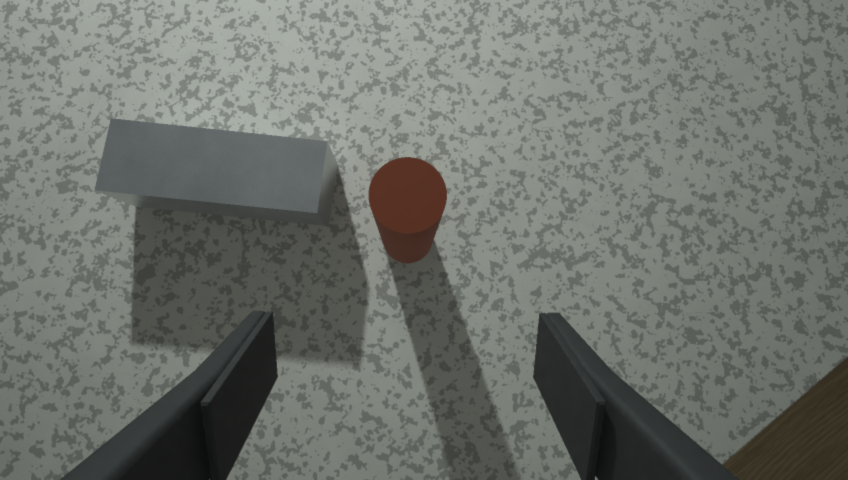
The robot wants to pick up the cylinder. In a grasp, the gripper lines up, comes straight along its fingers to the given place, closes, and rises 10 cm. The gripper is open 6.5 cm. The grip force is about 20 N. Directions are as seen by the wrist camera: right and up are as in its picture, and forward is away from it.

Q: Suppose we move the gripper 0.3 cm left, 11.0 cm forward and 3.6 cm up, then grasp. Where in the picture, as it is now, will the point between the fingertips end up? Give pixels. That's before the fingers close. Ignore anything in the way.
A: (409, 221)

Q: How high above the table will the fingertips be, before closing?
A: 9.8 cm

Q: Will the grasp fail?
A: No

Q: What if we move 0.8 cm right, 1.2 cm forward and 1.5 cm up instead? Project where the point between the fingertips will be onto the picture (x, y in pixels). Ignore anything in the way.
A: (438, 280)

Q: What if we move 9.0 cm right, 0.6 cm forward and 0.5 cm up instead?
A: (749, 319)
